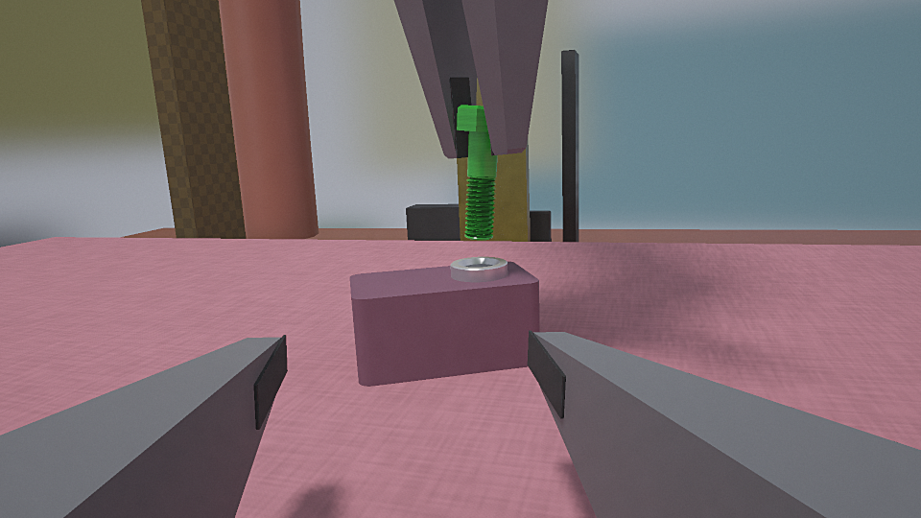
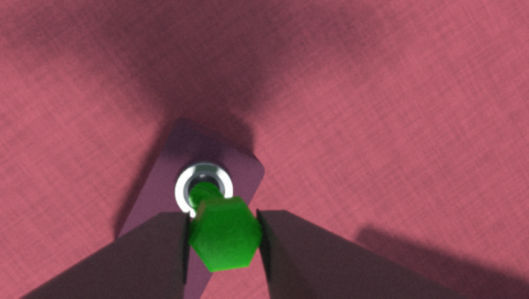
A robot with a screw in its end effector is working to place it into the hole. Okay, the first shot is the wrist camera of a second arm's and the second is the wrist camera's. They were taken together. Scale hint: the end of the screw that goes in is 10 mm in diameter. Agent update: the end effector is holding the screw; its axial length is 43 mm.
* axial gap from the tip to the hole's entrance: 8.6 mm
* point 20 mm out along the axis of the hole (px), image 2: [206, 208]
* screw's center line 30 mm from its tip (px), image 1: [483, 147]

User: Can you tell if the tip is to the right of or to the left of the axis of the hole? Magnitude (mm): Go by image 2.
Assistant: left, 0.3 mm
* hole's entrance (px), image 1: [478, 262]
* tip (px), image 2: [204, 196]
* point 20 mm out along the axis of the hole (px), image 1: [476, 204]
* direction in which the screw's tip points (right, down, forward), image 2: [-0.25, -0.13, 0.96]
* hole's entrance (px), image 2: [204, 191]

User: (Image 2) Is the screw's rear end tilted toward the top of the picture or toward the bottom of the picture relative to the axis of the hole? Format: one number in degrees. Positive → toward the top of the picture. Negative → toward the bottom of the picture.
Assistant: 2.0

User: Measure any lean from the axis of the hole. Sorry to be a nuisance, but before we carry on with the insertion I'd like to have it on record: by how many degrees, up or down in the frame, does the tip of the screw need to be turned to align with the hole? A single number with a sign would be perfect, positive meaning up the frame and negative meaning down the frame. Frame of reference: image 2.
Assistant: +2.0°
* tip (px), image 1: [478, 237]
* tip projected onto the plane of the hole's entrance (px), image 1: [479, 262]
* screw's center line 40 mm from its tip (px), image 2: [226, 234]

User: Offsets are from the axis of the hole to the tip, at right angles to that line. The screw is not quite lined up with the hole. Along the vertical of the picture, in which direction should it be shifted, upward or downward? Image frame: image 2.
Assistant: Downward
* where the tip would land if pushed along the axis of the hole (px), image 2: [203, 189]

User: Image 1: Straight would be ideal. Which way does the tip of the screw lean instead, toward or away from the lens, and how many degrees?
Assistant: Away from the lens, 2.5°

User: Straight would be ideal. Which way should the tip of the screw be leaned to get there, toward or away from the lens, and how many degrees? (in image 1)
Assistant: Toward the lens, 2.5°
